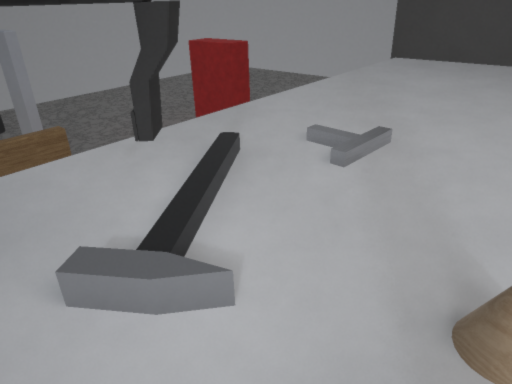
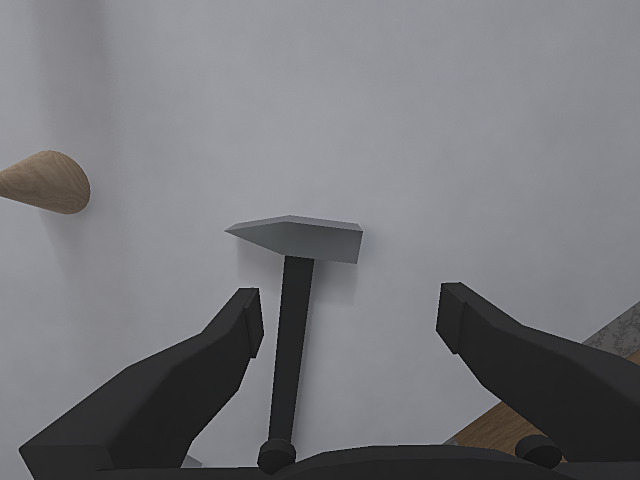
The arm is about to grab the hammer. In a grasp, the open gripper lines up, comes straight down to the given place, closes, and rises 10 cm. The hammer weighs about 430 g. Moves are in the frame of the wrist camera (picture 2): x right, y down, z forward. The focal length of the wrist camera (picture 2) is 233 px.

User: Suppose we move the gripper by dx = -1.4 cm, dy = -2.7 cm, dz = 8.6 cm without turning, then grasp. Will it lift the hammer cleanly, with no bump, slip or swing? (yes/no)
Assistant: no

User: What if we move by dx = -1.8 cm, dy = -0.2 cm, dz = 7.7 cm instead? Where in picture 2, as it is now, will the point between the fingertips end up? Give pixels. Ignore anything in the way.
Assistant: (312, 276)

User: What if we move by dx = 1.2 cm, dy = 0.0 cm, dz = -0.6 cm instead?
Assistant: (381, 313)

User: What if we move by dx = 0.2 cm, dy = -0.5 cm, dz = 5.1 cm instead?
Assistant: (341, 277)

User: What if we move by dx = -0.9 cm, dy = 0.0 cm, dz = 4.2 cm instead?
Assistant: (325, 288)
